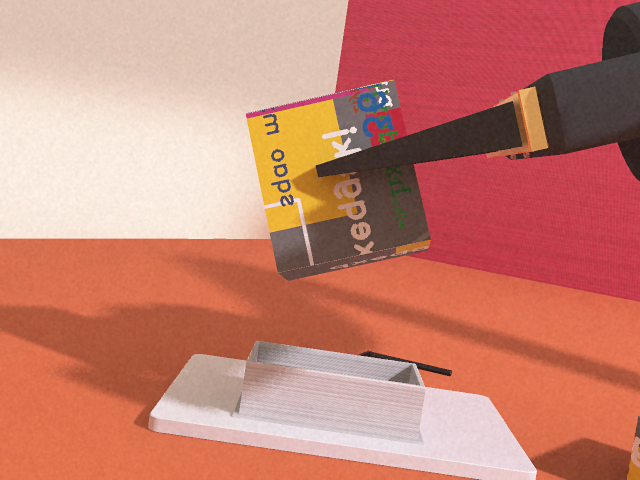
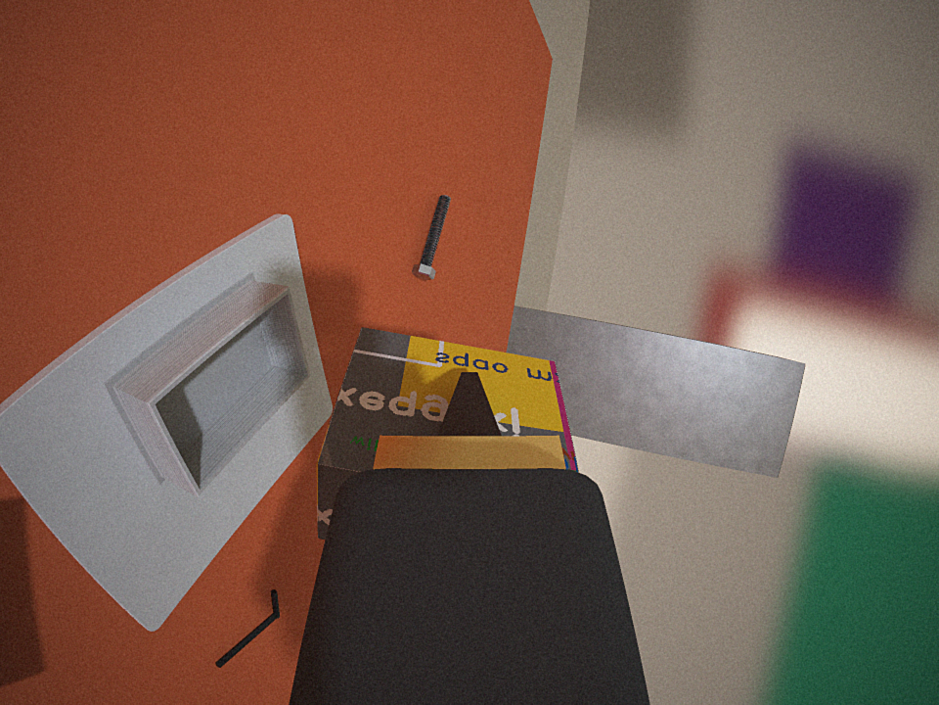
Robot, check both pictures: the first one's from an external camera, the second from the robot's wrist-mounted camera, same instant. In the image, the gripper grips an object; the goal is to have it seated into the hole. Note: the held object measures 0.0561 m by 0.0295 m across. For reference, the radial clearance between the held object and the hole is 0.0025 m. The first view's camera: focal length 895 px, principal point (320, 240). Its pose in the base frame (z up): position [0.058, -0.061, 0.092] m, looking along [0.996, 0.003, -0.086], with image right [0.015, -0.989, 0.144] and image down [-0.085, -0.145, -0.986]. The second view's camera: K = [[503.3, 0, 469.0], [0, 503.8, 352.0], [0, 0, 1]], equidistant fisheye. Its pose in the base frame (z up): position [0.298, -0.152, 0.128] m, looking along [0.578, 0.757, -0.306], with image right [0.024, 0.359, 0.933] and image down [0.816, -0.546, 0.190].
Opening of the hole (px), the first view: (335, 362)
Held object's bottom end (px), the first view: (355, 261)
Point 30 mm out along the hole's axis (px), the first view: (347, 284)
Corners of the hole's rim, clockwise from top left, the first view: (259, 341), (412, 364), (420, 385), (251, 360)
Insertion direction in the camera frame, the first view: [-0.14, 0.99, 0.09]
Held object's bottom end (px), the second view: (339, 425)
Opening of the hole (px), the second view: (242, 387)
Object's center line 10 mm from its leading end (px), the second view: (374, 431)
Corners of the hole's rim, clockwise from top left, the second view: (154, 404), (287, 293), (307, 375), (199, 489)
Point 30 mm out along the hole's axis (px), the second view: (316, 411)
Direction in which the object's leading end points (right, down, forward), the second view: [-0.98, -0.17, -0.11]
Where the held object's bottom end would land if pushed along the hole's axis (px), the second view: (239, 392)
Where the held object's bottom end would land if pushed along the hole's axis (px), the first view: (340, 362)
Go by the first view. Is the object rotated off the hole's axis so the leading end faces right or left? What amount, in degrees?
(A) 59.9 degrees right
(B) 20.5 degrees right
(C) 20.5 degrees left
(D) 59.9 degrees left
B
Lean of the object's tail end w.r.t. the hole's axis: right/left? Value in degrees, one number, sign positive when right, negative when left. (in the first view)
-20.5
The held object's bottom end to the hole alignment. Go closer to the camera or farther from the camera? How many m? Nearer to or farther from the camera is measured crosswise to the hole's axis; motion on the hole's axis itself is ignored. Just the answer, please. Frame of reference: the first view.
0.0008 m closer
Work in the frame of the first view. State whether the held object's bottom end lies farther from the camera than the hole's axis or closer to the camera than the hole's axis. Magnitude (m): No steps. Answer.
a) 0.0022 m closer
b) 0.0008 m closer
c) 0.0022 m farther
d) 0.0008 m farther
d
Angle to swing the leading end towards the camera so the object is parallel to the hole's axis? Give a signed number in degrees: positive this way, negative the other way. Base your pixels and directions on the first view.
-13.3
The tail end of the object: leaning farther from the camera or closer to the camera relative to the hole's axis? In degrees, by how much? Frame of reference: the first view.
13.3 degrees farther
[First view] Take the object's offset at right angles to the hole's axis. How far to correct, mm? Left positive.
1.8 mm
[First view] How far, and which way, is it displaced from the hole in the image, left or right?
1.8 mm right
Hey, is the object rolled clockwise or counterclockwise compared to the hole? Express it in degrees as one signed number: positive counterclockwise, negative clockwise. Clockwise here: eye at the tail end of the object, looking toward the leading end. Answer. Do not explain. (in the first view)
-3.5
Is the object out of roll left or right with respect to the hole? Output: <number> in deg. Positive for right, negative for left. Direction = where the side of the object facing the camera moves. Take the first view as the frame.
-3.5
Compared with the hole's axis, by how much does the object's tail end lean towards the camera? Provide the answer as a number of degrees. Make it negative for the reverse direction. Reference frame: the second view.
-23.5
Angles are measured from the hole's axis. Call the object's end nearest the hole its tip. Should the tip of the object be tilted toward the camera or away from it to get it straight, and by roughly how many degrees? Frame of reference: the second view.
Away from the camera, 23.5°
